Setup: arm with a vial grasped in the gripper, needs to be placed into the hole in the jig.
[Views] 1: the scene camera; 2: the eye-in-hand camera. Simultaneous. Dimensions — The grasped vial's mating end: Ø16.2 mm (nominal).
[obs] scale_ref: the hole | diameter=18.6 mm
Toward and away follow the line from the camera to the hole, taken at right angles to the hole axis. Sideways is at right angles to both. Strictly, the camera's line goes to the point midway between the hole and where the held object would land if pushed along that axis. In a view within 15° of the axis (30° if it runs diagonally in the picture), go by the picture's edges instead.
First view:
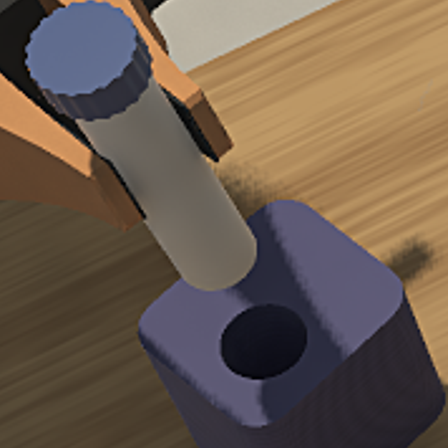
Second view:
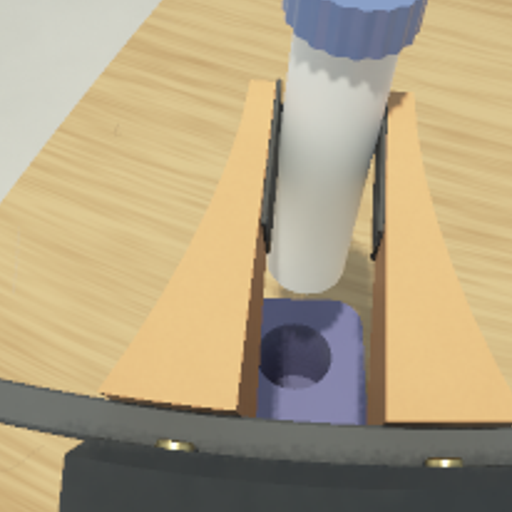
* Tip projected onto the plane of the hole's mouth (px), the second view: (302, 343)
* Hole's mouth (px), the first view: (263, 341)
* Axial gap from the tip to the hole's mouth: 38.8 mm
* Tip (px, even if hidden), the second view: (305, 262)
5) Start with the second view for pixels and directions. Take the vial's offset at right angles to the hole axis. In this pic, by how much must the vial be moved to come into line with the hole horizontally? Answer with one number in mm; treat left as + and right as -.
+2.1 mm
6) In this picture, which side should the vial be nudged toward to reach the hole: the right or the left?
It should be nudged toward the left.
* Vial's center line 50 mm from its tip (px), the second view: (335, 96)
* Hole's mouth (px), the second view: (294, 355)
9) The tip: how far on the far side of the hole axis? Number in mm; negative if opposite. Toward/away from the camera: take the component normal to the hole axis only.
3.5
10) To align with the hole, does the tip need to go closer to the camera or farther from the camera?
Closer
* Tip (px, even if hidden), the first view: (218, 257)
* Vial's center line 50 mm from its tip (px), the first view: (131, 124)
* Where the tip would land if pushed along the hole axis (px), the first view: (267, 357)
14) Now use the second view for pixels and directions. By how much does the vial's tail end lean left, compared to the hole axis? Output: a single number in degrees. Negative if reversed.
-4
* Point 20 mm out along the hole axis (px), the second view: (294, 319)
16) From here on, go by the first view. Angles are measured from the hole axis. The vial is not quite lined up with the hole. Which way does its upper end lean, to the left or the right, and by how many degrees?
To the left, 4°
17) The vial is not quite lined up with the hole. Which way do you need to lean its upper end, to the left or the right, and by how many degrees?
To the right, 4°
